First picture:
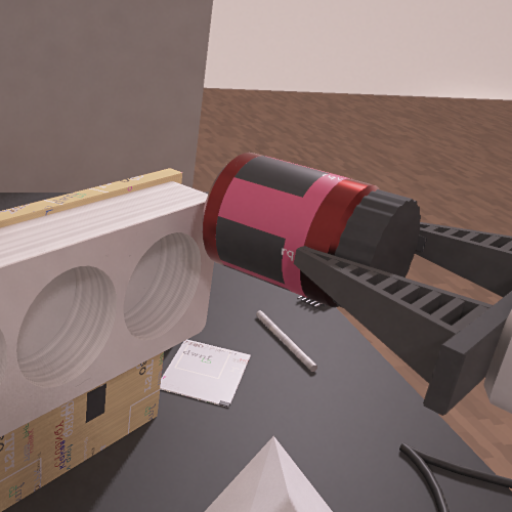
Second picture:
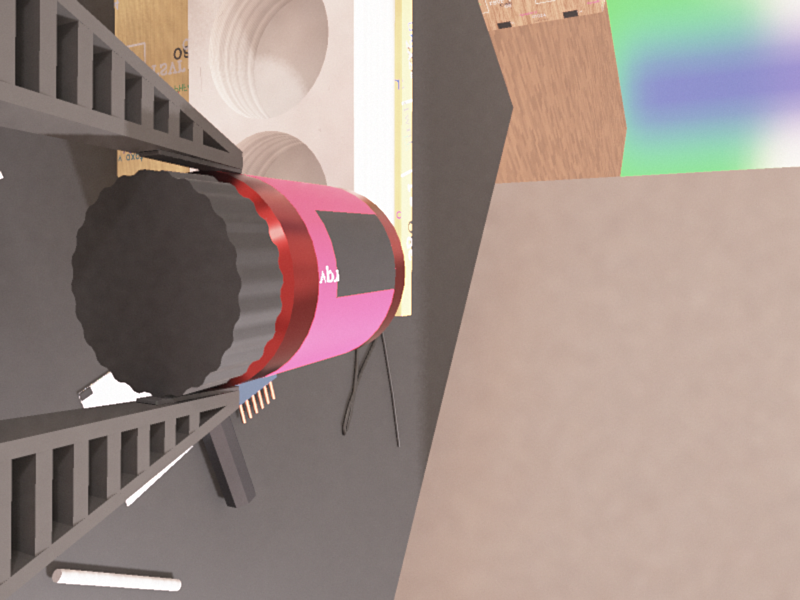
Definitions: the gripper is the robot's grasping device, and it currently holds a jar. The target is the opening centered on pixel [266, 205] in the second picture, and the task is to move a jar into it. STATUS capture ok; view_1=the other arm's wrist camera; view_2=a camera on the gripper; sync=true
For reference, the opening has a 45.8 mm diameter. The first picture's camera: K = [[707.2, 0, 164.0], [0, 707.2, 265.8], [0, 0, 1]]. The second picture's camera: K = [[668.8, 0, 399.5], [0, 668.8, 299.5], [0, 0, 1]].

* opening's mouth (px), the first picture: x=164, y=287
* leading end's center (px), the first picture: x=232, y=207
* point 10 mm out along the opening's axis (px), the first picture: x=183, y=296
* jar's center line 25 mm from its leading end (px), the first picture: x=289, y=226
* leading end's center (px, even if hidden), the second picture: x=334, y=270
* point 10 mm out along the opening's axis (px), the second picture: x=245, y=202
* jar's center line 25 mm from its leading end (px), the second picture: x=280, y=274
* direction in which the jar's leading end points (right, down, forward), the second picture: [0.43, -0.08, 0.90]
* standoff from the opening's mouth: 13.7 mm
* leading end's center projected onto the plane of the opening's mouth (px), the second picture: x=360, y=270
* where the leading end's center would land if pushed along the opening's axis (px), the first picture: x=205, y=197

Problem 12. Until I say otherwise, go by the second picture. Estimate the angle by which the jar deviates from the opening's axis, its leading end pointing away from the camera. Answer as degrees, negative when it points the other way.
1

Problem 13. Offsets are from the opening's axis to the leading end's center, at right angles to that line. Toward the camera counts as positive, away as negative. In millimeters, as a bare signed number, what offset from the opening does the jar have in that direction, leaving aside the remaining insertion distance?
35.1

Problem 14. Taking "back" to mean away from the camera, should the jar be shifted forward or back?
back

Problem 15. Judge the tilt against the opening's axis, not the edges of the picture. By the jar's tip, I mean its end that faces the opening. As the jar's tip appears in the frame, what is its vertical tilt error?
Tip tilted up

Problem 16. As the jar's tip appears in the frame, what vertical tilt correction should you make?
Tip tilted down

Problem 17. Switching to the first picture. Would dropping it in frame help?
Yes
